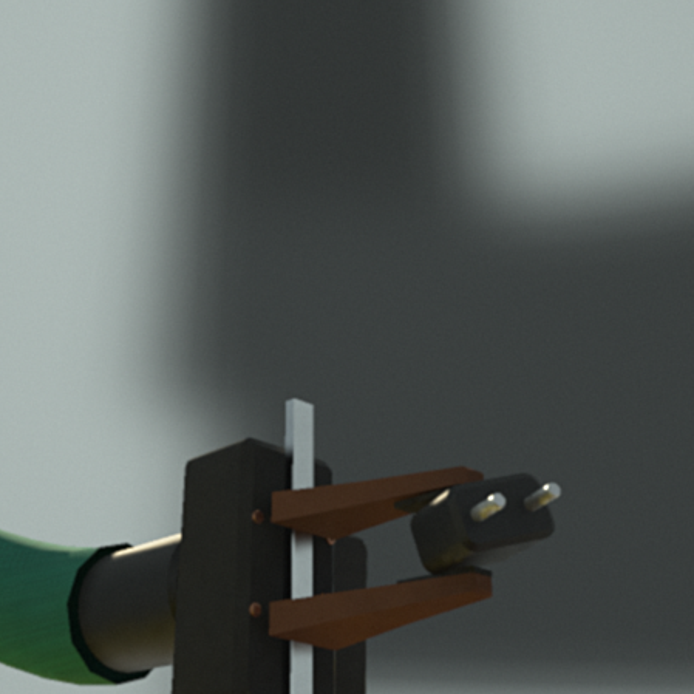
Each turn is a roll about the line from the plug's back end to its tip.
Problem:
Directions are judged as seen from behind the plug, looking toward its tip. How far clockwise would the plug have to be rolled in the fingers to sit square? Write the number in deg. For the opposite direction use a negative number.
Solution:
-16.8

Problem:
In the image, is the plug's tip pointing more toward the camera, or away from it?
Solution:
toward

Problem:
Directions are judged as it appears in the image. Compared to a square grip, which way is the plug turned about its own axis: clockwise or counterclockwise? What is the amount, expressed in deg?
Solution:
counterclockwise, 16.8°
